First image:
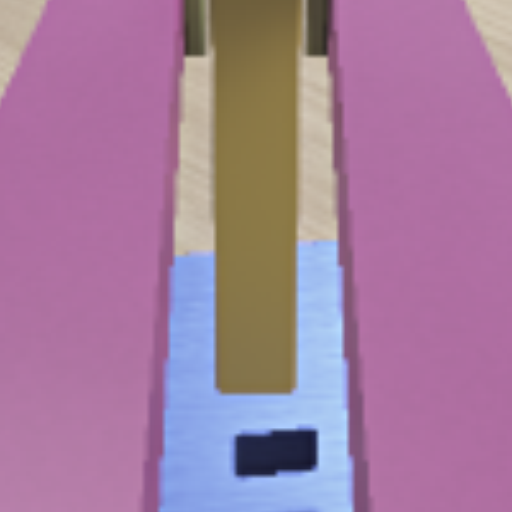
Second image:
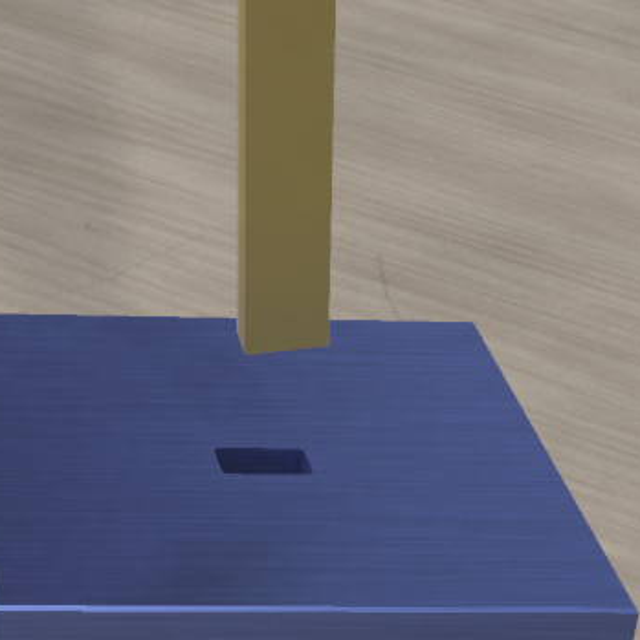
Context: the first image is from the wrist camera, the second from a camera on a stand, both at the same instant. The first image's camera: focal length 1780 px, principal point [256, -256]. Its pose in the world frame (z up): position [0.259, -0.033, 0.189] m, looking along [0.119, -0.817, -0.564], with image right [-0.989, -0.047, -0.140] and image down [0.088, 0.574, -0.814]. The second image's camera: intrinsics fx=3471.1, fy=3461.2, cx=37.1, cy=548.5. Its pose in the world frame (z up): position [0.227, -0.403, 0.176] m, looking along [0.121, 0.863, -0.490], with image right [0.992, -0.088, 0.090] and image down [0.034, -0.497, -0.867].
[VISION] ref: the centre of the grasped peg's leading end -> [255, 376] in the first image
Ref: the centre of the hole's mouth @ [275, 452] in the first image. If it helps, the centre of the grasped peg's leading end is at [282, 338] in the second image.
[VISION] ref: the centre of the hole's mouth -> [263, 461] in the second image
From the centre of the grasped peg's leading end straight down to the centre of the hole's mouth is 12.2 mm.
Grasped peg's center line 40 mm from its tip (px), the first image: [255, 32]
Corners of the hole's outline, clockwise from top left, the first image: [233, 434], [316, 426], [318, 471], [233, 478]
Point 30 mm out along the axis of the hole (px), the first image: [229, 252]
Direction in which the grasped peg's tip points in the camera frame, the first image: [0.00, 0.88, 0.47]
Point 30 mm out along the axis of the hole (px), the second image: [306, 149]
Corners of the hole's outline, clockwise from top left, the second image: [212, 447], [303, 448], [314, 474], [222, 473]
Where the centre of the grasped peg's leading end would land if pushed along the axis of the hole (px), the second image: [265, 461]
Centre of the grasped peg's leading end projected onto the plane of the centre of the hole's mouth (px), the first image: [273, 452]
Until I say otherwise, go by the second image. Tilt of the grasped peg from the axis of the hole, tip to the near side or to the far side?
Far side
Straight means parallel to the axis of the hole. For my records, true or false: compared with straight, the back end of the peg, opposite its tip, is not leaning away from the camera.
True
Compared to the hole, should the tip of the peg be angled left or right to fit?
Left.
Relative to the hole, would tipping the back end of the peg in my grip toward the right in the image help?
Yes
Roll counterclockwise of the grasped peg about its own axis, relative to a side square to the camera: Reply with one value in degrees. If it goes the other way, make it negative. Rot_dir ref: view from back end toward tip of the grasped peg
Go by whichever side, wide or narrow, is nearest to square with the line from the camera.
12
